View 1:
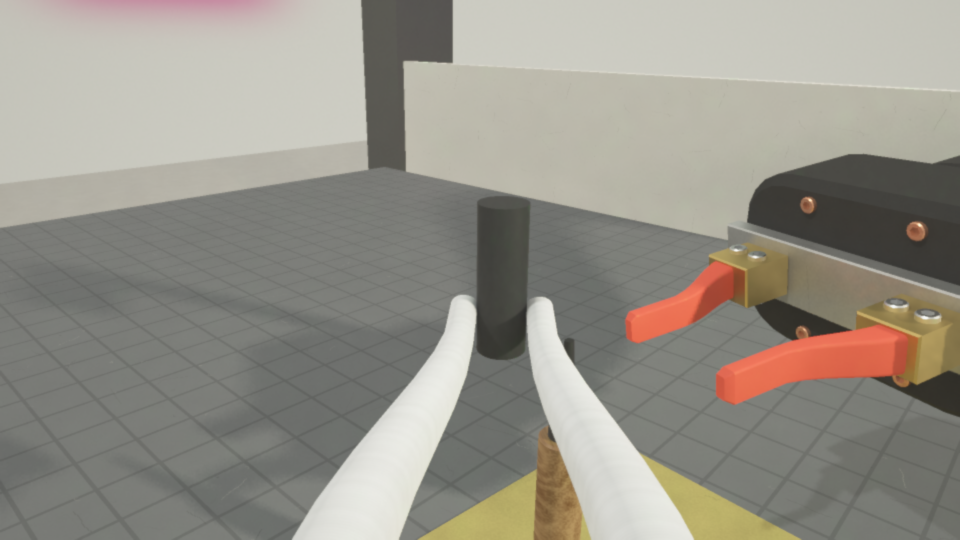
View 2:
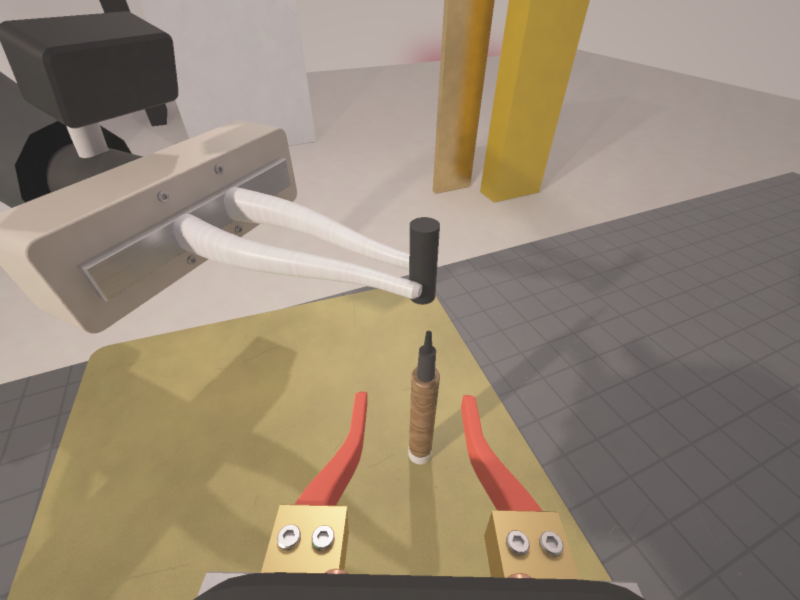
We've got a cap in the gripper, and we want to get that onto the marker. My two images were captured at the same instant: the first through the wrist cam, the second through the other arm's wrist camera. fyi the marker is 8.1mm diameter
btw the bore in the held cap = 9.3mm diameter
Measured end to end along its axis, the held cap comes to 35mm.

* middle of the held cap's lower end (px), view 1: (500, 349)
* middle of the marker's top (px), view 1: (569, 340)
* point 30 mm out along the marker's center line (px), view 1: (576, 222)
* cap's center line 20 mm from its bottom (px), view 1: (502, 268)
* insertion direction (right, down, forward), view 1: [-0.02, 0.94, 0.33]
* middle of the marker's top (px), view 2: (428, 332)
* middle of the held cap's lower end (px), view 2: (422, 296)
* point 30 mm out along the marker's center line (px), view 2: (433, 272)
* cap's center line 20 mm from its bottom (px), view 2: (423, 258)
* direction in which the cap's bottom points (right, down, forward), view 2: [0.01, 0.74, 0.67]
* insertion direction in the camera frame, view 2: [0.00, 0.73, 0.68]
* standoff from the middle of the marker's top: 2.1 mm
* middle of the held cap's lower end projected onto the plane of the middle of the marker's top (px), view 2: (421, 300)
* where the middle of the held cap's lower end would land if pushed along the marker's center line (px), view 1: (500, 357)
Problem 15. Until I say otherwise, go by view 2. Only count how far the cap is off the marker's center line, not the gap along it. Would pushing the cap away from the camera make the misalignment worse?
Yes
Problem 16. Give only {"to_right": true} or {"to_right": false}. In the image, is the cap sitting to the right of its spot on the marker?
{"to_right": false}
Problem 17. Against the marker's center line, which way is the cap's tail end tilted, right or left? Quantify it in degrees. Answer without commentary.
1 degree left
